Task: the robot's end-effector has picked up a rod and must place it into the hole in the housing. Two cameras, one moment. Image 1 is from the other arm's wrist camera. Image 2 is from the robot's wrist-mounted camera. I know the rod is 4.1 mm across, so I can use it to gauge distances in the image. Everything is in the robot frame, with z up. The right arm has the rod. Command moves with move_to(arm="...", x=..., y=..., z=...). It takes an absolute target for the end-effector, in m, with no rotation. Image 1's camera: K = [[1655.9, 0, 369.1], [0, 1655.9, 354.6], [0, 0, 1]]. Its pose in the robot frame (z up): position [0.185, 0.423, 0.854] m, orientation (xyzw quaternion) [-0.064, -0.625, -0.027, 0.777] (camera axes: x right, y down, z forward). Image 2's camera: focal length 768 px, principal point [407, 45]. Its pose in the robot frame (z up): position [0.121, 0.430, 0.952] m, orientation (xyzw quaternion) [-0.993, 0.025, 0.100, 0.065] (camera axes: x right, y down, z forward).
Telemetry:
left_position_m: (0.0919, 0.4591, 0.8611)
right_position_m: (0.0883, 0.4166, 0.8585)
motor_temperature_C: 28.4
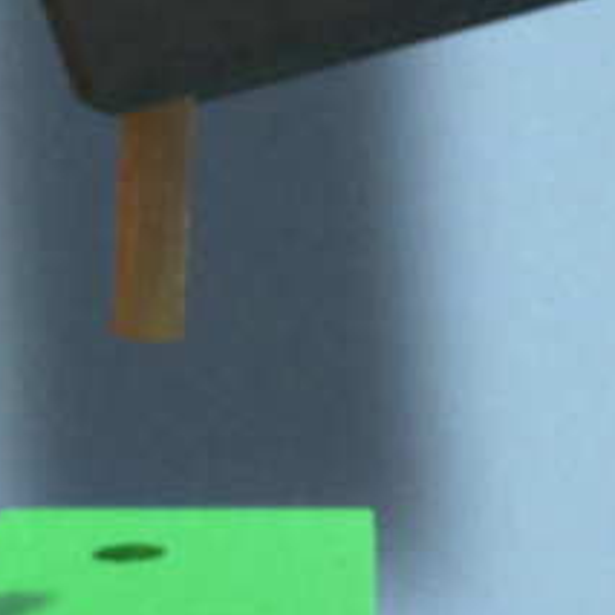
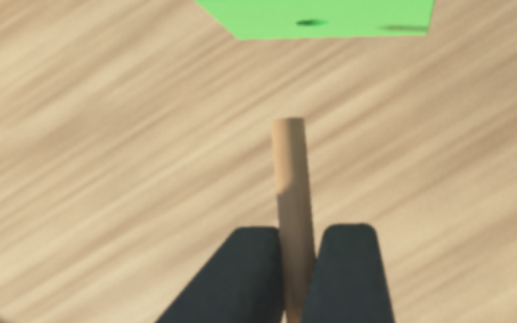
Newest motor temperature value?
28.4 C
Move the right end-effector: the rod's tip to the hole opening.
move_to(arm="right", x=0.0912, y=0.4289, z=0.8565)
